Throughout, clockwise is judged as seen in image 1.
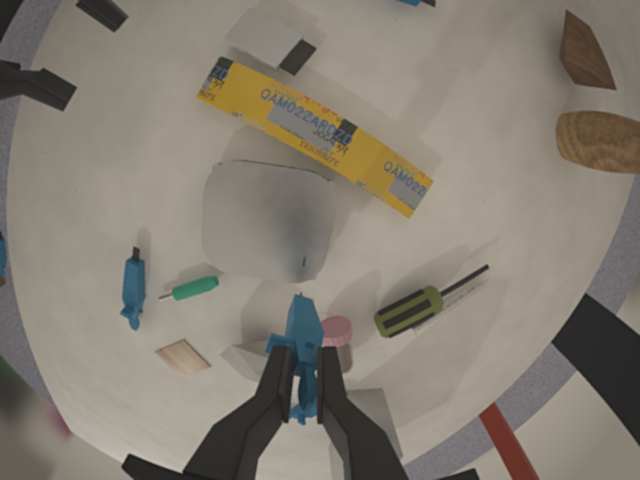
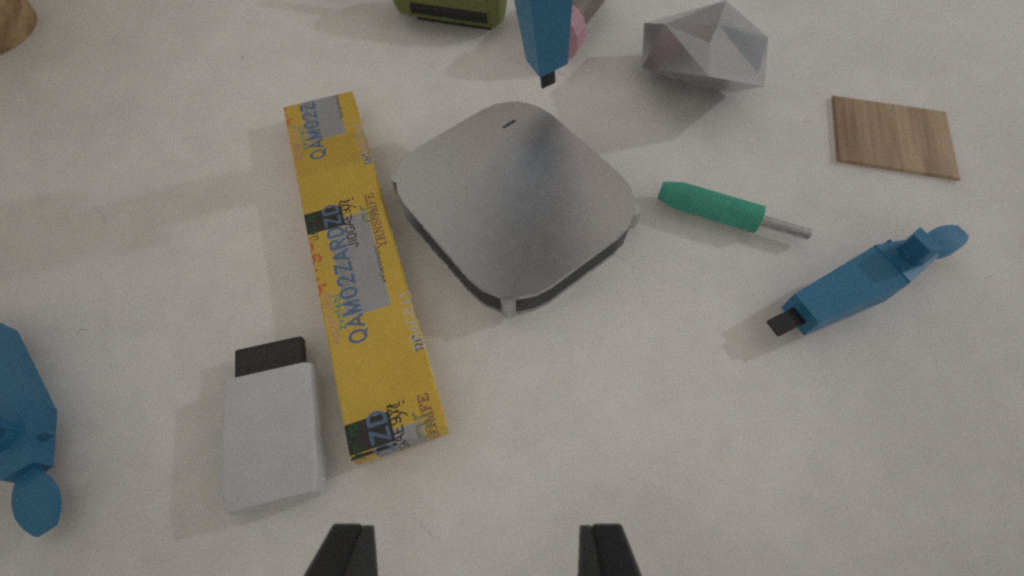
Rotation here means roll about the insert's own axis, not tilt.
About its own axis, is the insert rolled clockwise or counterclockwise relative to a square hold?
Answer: clockwise

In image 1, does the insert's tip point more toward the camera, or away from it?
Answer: away

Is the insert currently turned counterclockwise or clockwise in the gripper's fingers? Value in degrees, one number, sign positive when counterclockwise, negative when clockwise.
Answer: -21
